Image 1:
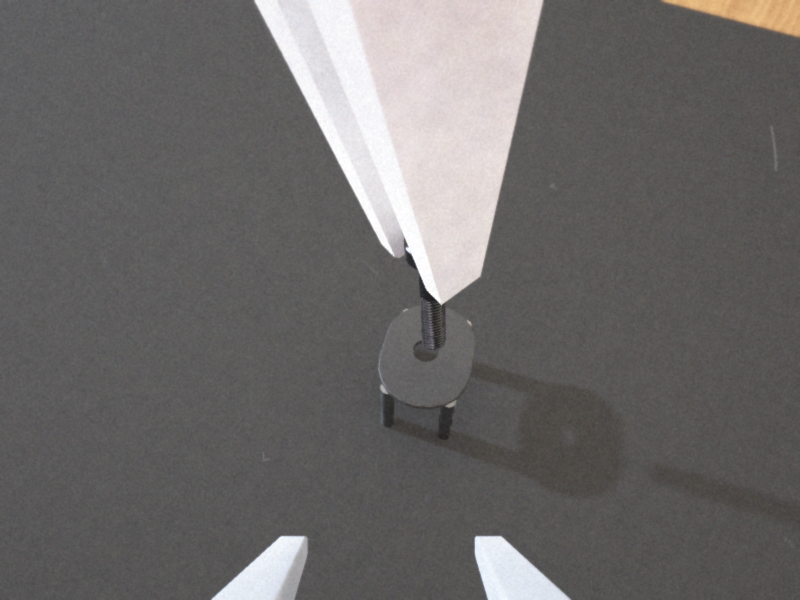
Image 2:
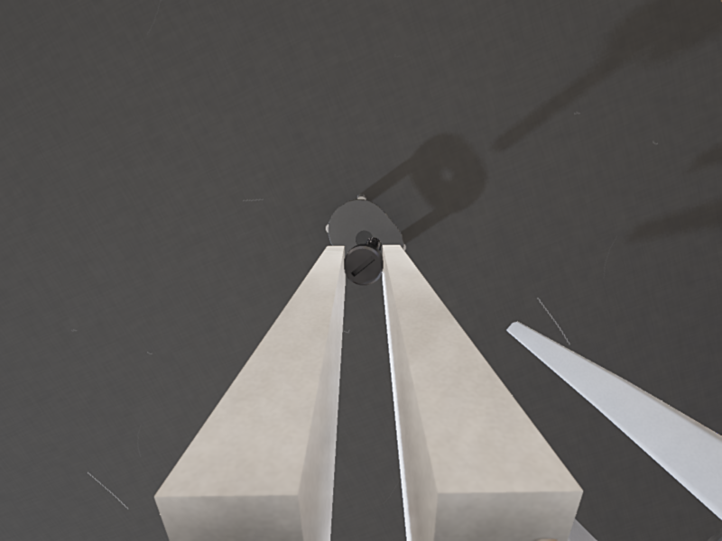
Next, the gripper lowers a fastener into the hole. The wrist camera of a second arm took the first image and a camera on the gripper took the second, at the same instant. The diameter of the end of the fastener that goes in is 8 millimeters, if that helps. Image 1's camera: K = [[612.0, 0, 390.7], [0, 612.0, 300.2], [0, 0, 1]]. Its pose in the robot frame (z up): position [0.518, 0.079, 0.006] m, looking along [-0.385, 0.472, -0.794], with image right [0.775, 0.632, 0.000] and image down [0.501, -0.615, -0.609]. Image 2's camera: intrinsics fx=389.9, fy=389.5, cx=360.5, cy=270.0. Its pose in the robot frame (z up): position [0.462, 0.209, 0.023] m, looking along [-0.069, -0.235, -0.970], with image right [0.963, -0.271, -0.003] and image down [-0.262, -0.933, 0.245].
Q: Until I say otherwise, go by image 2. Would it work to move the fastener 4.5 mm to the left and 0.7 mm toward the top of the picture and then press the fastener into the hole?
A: No. Swing the fastener's tail end 7 degrees to the right, pivoting on its leading end. Then make that move, and slide it straight in.
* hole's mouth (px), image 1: (425, 350)
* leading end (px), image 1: (433, 341)
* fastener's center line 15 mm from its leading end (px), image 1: (433, 311)
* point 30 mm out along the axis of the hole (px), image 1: (430, 298)
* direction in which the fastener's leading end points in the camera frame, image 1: [0.07, 0.68, 0.73]
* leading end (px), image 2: (373, 244)
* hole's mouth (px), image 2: (364, 239)
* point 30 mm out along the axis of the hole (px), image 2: (364, 250)
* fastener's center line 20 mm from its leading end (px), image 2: (369, 253)
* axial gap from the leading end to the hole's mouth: 11.9 mm
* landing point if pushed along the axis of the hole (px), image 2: (373, 240)
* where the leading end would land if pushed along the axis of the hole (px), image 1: (431, 360)
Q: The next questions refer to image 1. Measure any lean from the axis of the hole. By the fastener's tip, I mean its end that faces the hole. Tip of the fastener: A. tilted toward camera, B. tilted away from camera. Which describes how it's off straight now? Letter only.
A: A
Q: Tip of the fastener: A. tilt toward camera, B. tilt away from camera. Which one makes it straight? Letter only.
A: B
